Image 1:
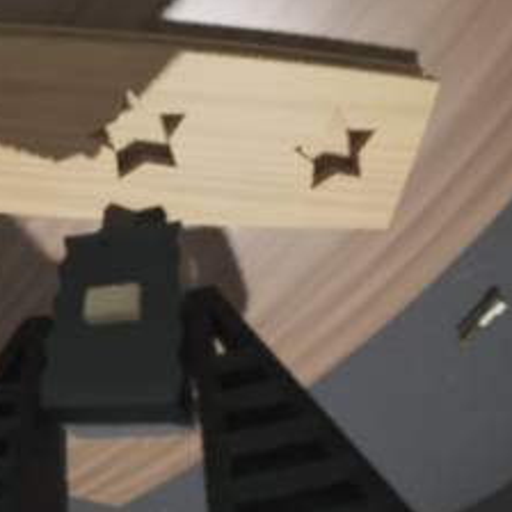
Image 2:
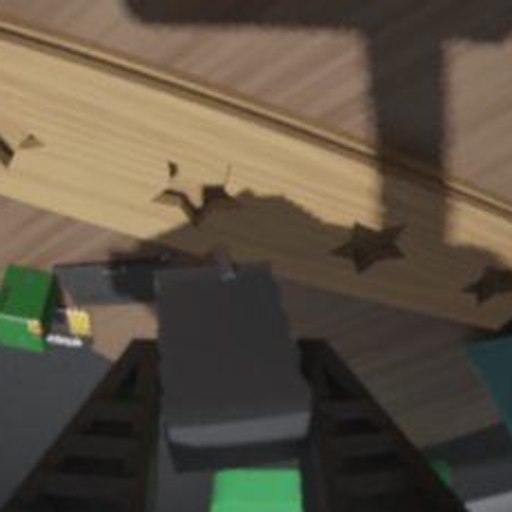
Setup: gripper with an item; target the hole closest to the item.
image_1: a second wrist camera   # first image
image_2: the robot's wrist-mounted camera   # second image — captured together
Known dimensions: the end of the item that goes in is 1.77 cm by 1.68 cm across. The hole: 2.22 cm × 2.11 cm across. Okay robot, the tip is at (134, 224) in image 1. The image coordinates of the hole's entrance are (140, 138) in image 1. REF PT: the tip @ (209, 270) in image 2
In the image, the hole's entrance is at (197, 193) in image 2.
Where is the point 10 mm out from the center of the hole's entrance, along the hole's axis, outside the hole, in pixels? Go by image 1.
(143, 162)

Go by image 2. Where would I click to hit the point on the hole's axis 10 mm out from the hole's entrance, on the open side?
(194, 226)

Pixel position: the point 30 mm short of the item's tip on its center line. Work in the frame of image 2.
(232, 403)

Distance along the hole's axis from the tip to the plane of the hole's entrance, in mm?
24.4 mm

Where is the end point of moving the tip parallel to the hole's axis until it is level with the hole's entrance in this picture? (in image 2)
(214, 182)

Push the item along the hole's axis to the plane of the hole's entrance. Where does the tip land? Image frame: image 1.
(127, 157)

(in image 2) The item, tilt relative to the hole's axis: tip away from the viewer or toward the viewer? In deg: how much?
Away, 11 deg

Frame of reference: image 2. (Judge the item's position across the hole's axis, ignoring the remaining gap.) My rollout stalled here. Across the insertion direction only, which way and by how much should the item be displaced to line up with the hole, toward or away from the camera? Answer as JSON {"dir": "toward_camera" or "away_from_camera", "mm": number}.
{"dir": "away_from_camera", "mm": 4.0}

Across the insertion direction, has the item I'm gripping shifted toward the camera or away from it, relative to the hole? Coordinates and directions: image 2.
It has shifted toward the camera.

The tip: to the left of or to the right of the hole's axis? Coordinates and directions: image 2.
Right

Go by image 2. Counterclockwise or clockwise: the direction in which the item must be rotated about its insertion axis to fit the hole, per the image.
clockwise

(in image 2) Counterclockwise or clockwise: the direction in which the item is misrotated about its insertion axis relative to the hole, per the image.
counterclockwise

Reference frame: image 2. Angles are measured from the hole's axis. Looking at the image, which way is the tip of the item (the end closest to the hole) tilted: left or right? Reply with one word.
left

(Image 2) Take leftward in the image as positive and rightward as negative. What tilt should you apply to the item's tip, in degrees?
-8°

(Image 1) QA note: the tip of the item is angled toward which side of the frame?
Right

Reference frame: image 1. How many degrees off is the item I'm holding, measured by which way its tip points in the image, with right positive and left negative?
7°
